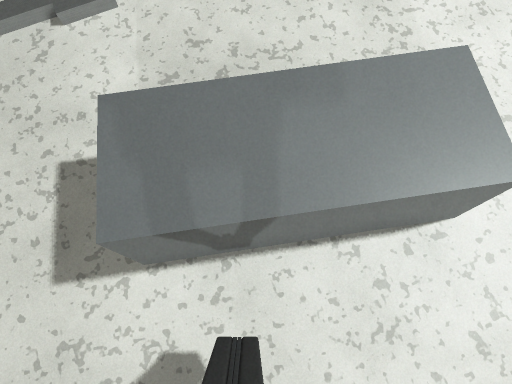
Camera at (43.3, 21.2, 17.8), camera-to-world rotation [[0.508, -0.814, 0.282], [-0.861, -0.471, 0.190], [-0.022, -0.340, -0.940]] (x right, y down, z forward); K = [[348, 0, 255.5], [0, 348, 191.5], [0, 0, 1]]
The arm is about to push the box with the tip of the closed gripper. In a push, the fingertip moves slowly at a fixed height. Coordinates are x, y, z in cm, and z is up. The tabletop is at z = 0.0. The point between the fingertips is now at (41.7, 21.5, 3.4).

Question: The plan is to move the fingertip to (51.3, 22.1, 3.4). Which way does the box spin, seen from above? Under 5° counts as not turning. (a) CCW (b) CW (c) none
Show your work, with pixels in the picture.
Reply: The push goes from (237, 351) to (334, 146).
In the picture, it goes mostly up.
The center of mass is at (294, 162). Projected to the push's height, it's at (295, 156).
The push's line passes right of the center of mass.
Pushing up, right of the center of mass, turns it counterclockwise.
Answer: a

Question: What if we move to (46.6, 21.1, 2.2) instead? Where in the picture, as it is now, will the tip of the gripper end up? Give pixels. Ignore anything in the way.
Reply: (304, 252)

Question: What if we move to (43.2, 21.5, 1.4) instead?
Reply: (257, 317)
